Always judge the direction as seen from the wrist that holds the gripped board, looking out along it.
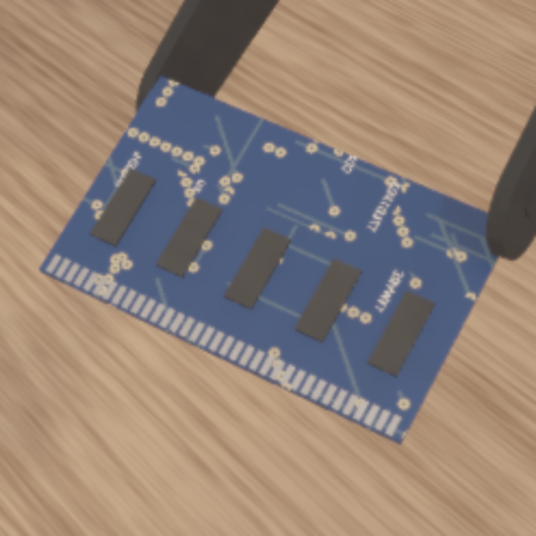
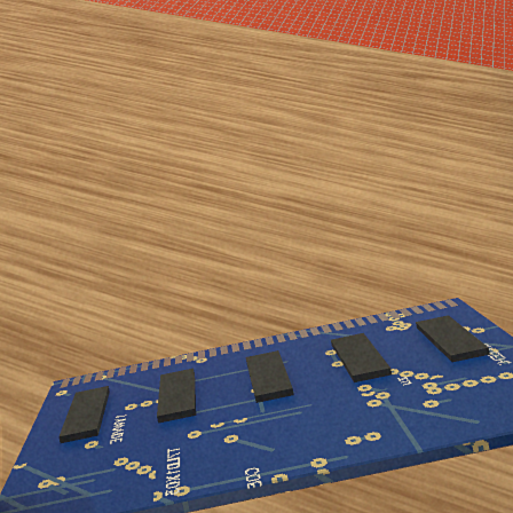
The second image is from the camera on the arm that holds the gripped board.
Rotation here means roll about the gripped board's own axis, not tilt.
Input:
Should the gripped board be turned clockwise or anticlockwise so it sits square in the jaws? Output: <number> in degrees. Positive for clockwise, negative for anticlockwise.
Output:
12

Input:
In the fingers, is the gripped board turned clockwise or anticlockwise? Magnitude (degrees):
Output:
12° anticlockwise
